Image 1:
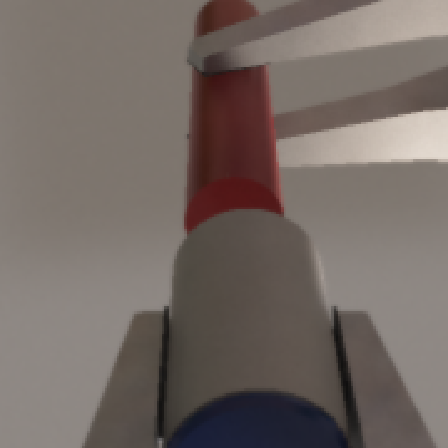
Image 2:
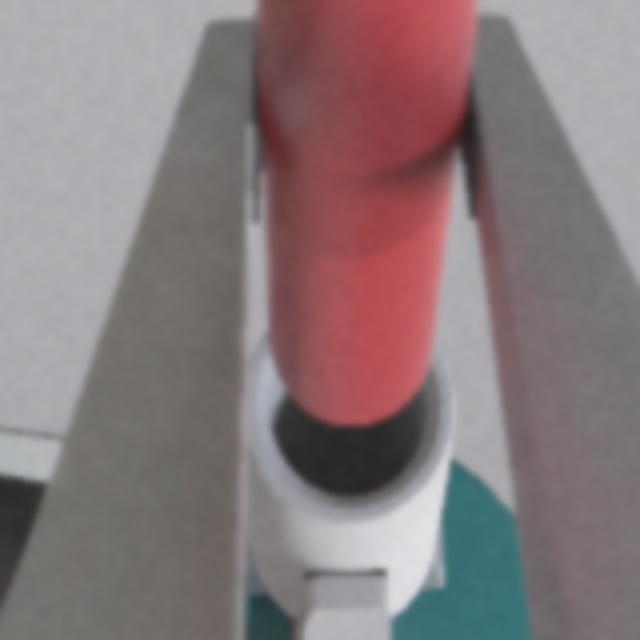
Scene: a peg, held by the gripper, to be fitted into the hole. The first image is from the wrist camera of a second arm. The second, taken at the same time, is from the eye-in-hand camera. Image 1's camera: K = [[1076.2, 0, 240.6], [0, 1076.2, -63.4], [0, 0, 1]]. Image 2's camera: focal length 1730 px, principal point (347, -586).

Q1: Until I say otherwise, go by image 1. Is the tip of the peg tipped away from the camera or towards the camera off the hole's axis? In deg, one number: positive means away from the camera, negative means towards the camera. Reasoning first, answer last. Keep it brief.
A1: Tip at (234, 221)
50 mm back along its center line: (230, 100)
If it were straight, that would be at (229, 100)
The difference has a component of 0.3 px towards the camera
At about 4.12 px/mm, that's 0.3 / 4.12 = 0.1 mm
Its tail end leans asin(0.1 / 50) = 0° that way
Answer: 0

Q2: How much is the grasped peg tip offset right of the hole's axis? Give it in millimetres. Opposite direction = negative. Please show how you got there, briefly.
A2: Tip at (234, 221), hole at (247, 273)
Gap along the axis ≈ 15.6 mm
Pushed straight in, it lands at (236, 273)
Its miss has a component of 10.8 px left
Scale that way ≈ 6.11 px/mm
Offset = 10.8 / 6.11 = 1.8 mm
Answer: -1.8
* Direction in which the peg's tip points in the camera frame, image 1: [0.02, 0.29, -0.96]
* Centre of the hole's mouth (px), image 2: (348, 403)
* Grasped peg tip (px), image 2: (350, 333)
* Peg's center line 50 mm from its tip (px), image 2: (361, 116)
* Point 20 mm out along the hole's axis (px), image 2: (351, 335)
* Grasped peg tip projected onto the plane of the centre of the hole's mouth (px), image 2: (347, 386)
